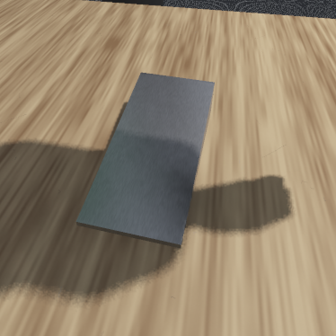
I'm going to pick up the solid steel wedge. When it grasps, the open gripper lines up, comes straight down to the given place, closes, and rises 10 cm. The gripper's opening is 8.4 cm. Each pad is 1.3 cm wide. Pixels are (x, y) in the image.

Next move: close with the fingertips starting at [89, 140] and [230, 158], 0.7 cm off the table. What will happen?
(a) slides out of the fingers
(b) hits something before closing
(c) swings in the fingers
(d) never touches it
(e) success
e
